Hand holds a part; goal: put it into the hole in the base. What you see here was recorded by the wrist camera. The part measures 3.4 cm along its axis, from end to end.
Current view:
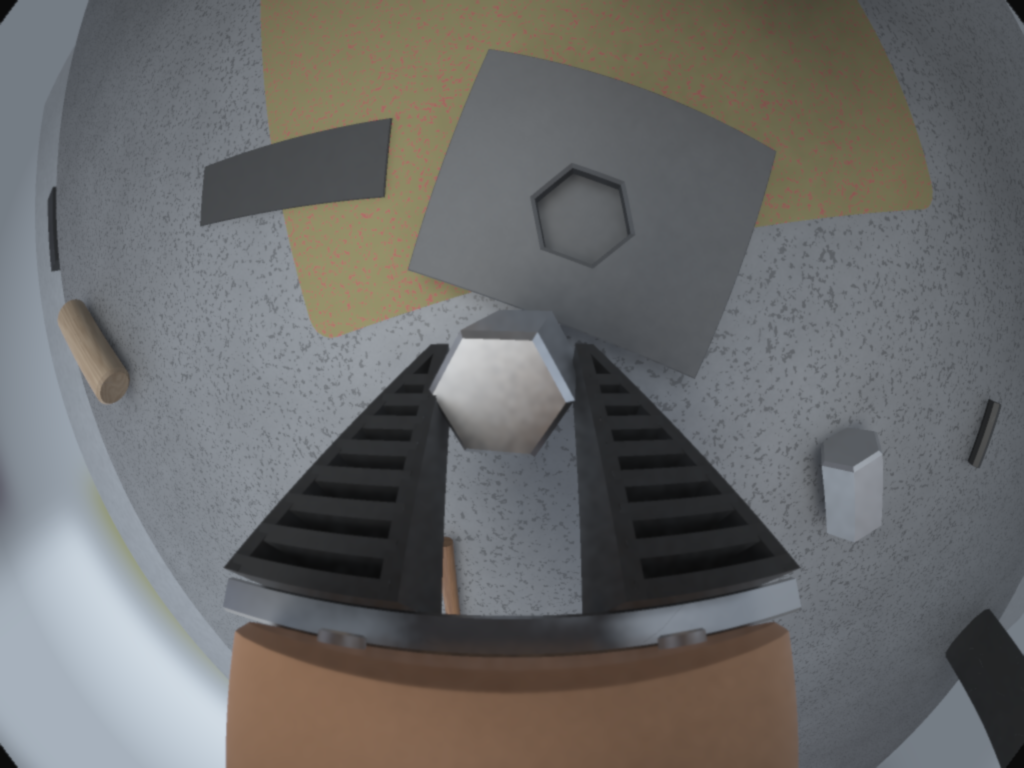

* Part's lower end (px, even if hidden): (525, 353)
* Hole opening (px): (582, 214)
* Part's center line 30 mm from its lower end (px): (501, 390)
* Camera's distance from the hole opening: 10.2 cm
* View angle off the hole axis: 9°
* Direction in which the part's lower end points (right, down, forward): [0.17, -0.29, 0.94]
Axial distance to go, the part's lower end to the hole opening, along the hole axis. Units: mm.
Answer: Hard to tell from nearly end-on: probably 0 to 11 mm. A look from the side would settle it.
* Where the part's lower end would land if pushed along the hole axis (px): (529, 348)
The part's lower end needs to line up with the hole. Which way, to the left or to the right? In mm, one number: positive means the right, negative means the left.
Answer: 13.4
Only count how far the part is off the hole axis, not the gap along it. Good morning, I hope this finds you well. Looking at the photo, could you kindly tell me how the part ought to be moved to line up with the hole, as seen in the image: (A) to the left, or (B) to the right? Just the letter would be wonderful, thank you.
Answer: B
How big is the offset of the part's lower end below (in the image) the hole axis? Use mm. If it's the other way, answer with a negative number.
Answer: 35.2
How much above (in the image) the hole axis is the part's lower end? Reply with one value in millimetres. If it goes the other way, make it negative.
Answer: -35.2
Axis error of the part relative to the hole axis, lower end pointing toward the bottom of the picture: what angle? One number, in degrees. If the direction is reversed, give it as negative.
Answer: -1
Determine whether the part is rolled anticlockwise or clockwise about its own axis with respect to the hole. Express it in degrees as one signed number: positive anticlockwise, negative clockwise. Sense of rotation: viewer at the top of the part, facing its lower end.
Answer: 19
